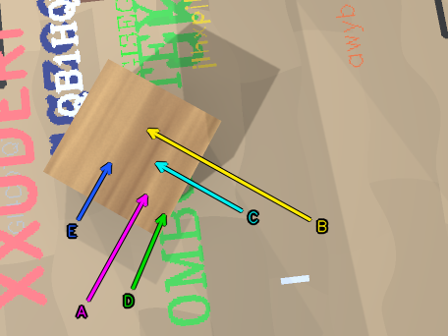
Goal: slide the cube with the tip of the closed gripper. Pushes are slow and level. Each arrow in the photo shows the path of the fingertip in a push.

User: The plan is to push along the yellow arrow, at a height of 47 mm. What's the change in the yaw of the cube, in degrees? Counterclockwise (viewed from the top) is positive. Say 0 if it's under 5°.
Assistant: 22
